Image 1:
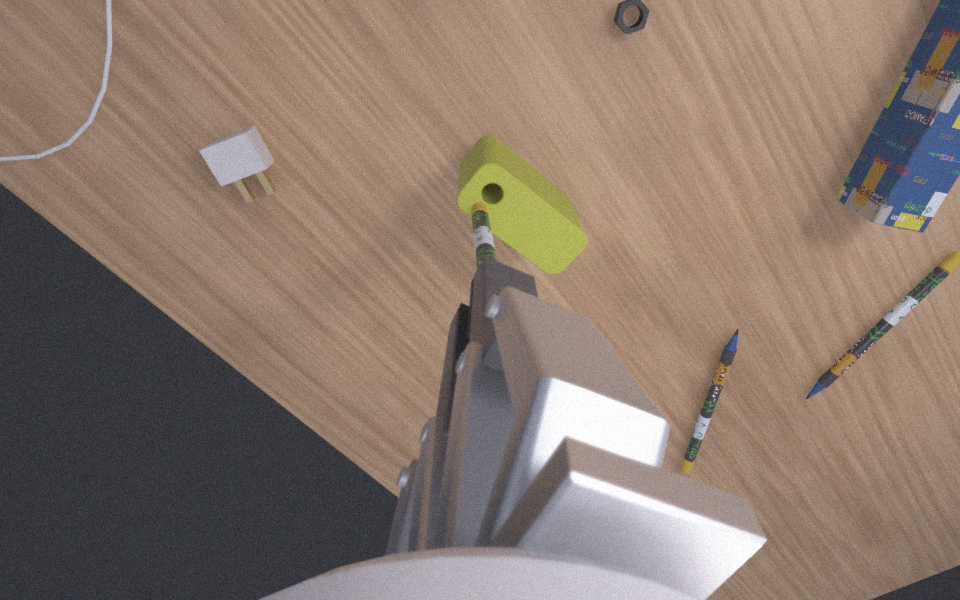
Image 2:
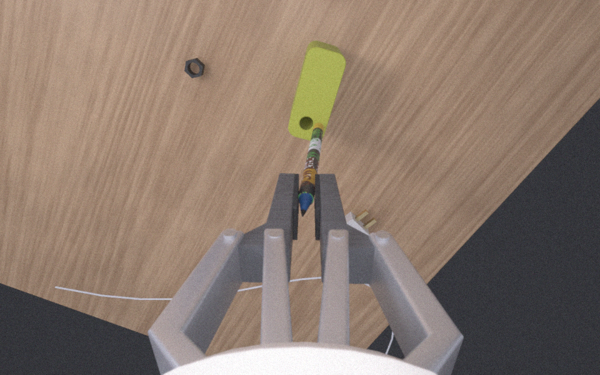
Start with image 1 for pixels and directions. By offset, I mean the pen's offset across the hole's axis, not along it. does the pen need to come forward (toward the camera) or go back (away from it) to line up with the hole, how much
forward, 6.6 mm

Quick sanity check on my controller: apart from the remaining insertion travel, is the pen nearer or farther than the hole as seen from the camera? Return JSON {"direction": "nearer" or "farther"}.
{"direction": "farther"}

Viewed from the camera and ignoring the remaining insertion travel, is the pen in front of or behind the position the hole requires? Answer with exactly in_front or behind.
behind

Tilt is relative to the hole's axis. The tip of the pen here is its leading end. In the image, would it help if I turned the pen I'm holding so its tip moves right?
Yes

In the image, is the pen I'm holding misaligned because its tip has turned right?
No

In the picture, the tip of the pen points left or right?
left

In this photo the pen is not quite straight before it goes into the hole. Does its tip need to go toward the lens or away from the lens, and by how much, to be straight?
Toward the lens, 4.0°

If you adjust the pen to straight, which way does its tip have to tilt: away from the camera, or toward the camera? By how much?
Toward the camera, 4.0 degrees

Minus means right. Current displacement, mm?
6.1 mm

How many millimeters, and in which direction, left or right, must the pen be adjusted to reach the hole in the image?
6.1 mm, right
